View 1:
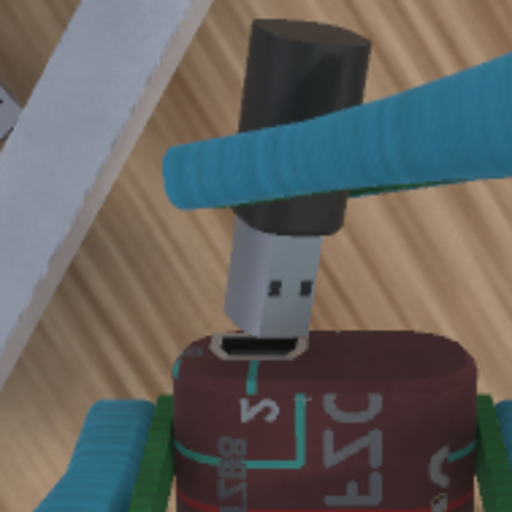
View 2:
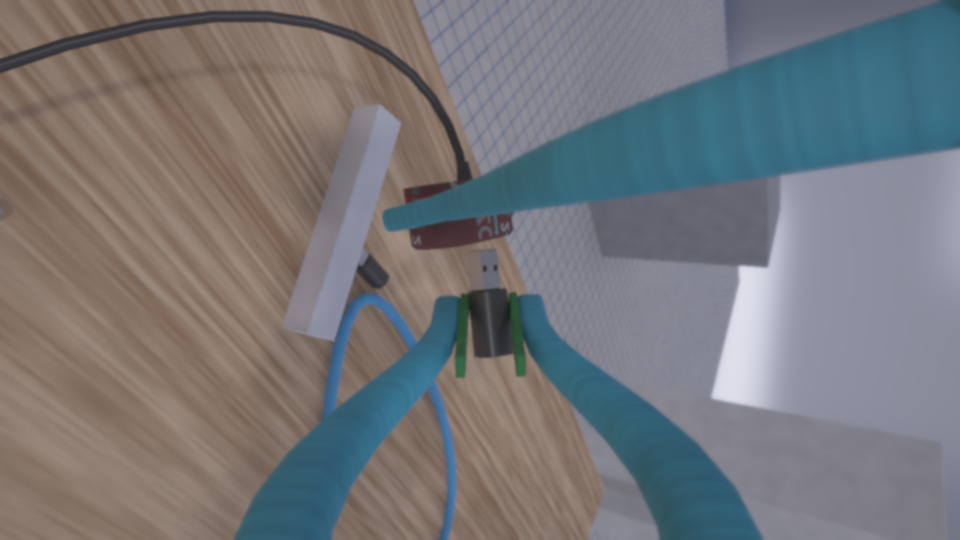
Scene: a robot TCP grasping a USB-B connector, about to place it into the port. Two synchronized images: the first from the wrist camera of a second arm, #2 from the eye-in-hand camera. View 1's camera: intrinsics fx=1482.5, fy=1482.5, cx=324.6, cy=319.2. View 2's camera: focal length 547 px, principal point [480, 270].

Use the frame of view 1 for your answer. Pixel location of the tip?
[269, 325]
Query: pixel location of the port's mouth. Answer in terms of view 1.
[258, 346]
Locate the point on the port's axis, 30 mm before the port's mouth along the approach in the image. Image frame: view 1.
[255, 73]
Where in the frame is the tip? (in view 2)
[482, 250]
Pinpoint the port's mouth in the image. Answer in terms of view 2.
[472, 238]
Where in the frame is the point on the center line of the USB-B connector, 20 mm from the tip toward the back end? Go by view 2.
[490, 316]
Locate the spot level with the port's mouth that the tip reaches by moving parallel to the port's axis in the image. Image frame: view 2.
[481, 238]
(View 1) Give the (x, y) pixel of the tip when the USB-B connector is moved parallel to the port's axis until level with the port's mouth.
[270, 358]
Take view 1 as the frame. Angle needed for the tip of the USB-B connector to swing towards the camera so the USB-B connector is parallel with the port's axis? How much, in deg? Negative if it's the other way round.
6
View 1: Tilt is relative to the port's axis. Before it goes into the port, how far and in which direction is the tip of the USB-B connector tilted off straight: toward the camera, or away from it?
6° away from the camera
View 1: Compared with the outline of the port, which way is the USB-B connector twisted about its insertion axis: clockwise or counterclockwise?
It's twisted counterclockwise.
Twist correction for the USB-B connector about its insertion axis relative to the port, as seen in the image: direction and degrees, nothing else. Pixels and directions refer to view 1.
clockwise 25°
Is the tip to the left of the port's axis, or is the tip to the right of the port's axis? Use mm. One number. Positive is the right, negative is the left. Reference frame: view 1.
1.2
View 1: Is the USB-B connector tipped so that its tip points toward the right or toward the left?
Its tip points toward the left.
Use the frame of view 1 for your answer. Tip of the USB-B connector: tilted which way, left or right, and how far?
8° to the left
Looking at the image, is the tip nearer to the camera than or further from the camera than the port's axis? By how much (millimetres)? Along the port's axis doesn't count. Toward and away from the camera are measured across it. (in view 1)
4.7 mm nearer
